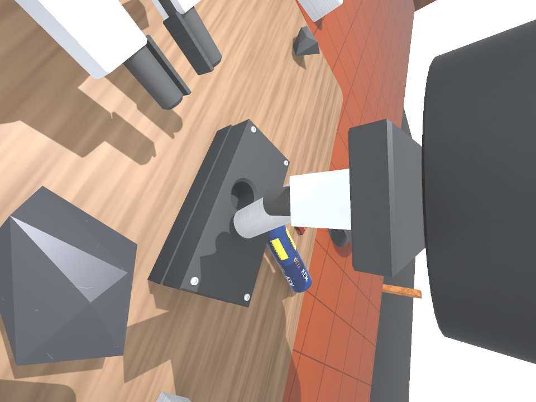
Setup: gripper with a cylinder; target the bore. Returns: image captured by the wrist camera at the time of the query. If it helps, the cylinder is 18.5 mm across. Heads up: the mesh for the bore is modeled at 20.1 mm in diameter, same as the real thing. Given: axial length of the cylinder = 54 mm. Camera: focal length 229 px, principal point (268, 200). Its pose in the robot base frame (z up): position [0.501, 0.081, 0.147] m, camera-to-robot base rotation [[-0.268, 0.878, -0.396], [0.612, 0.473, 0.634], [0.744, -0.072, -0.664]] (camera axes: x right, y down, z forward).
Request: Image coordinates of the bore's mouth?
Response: (245, 196)
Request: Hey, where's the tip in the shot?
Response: (245, 223)
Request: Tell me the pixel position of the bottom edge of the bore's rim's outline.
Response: (246, 211)
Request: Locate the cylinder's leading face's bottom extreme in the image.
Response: (249, 238)
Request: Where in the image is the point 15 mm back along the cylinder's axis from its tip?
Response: (262, 216)
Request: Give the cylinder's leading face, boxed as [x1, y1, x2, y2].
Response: [233, 209, 257, 238]
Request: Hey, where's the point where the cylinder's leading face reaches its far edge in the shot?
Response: (256, 222)
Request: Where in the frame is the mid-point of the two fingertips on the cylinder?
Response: (292, 201)
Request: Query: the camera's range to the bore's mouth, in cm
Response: 15.0 cm
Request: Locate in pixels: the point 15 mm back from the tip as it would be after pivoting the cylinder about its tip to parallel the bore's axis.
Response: (263, 223)
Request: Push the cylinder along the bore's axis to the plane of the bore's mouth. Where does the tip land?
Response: (239, 223)
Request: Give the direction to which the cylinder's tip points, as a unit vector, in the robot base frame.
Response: [0.24, 0.15, -0.96]
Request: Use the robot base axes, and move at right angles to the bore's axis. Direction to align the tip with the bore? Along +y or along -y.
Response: -y
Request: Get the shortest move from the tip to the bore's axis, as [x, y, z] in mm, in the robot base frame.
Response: [-18.2, -3.1, 0.0]
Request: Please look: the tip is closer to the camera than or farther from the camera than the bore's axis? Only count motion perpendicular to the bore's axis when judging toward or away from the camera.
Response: Closer
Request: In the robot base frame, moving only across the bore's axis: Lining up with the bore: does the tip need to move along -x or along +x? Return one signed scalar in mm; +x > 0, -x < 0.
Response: -18
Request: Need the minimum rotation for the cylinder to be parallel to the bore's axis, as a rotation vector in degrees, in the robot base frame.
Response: [-9, 14, 0]
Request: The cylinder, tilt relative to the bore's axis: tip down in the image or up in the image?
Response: Down
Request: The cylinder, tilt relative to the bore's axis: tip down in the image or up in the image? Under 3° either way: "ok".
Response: Down
